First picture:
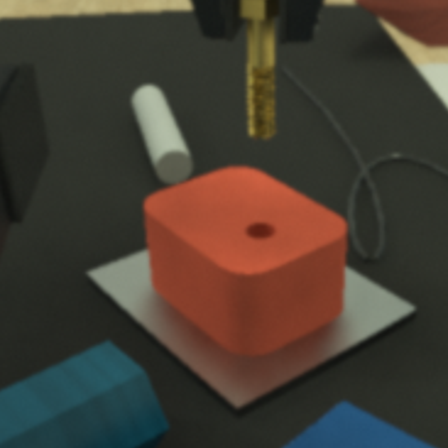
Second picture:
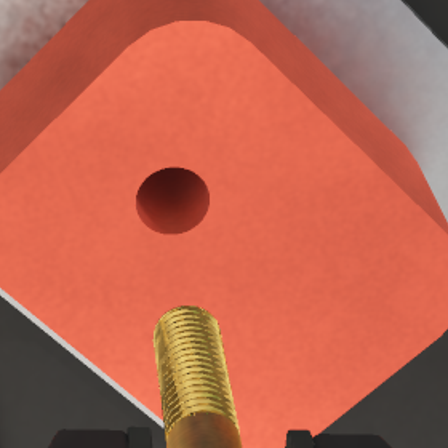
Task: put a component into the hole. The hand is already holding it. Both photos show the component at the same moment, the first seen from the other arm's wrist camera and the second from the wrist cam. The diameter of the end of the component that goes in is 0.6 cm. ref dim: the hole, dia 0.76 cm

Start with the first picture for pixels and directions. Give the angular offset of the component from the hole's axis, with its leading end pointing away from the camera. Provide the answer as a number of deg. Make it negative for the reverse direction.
0.0
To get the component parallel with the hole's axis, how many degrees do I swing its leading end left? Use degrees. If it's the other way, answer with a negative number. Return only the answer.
-0.1
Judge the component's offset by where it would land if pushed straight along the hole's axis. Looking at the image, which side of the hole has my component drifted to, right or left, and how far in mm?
Right, 0.7 mm
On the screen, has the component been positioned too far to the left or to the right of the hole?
It has been positioned too far to the right.
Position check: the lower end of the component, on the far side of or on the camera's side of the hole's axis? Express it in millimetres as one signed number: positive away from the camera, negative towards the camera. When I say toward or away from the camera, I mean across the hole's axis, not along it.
+0.3
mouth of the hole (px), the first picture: [260, 230]
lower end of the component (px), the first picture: [261, 133]
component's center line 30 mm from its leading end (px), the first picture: [260, 7]
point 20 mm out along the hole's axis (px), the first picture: [259, 156]
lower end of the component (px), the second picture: [186, 332]
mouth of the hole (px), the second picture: [172, 201]
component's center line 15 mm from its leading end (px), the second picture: [201, 428]
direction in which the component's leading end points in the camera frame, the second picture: [0.01, -0.53, 0.85]
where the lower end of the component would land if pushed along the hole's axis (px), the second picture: [165, 205]
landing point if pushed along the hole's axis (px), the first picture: [263, 230]
